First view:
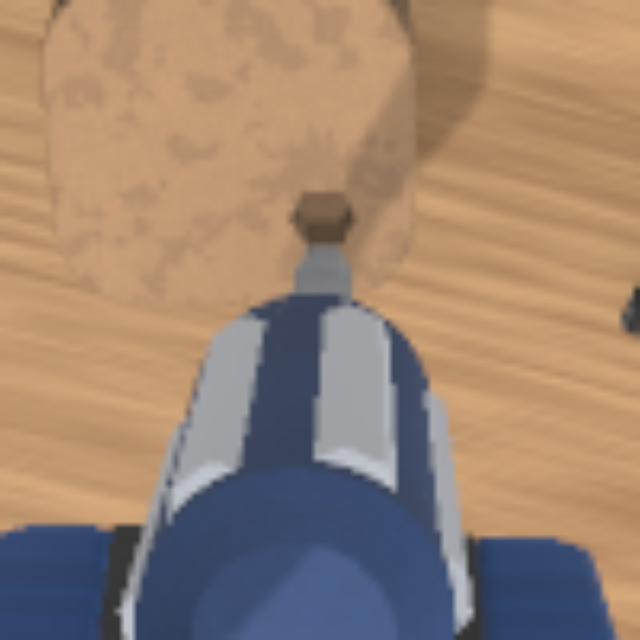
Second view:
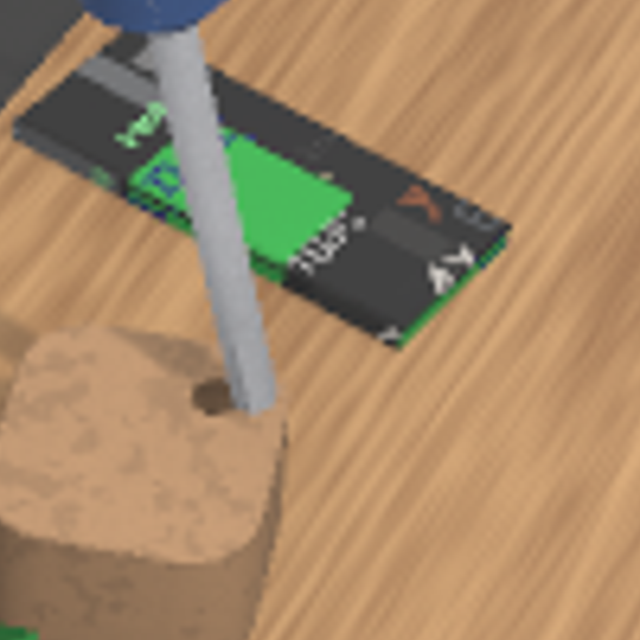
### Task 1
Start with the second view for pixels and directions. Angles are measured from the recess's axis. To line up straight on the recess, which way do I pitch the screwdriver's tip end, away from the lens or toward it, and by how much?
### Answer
Away from the lens, 1.6°
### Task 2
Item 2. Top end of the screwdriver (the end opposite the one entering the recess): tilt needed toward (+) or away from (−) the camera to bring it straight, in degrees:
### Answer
1.6°
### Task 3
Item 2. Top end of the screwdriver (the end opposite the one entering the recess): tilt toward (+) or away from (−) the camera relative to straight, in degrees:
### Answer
-1.6°
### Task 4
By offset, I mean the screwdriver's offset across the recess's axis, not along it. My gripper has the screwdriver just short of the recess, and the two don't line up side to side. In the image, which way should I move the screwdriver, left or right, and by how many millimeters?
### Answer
Left, 4.4 mm
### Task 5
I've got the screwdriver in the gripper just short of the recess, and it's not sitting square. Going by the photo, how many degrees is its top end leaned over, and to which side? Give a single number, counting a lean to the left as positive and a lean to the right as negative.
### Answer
12.0°
